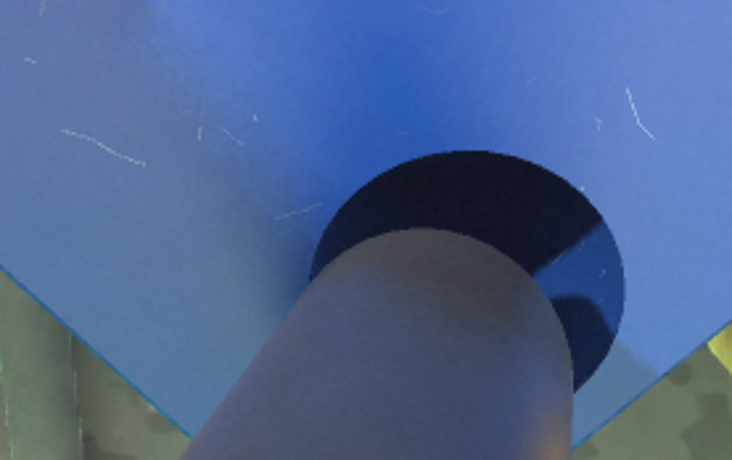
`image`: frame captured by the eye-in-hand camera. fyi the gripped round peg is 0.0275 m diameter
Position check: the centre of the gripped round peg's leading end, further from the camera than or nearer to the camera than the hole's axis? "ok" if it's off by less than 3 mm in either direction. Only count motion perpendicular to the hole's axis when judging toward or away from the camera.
Further

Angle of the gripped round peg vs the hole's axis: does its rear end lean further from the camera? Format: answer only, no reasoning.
No

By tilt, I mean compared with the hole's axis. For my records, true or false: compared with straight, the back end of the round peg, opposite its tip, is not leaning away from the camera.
True

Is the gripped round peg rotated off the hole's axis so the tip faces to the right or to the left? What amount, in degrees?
Right, 4°

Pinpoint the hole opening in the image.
x=466, y=293

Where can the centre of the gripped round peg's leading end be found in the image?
x=426, y=375

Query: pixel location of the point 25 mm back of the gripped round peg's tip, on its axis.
x=403, y=442

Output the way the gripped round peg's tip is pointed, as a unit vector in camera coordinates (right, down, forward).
[0.10, 0.12, 0.99]

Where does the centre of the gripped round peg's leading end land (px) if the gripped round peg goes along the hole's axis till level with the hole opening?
x=425, y=347
